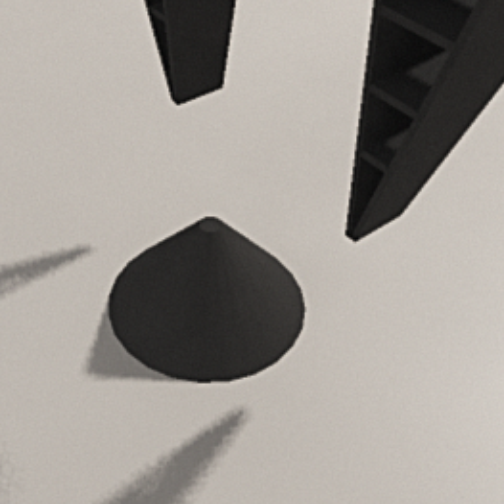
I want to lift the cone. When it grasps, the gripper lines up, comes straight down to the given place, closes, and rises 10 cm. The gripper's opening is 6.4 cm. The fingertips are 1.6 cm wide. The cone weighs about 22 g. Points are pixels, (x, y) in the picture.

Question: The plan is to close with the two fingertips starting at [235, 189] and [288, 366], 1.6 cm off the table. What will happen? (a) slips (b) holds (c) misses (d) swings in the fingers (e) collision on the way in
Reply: a
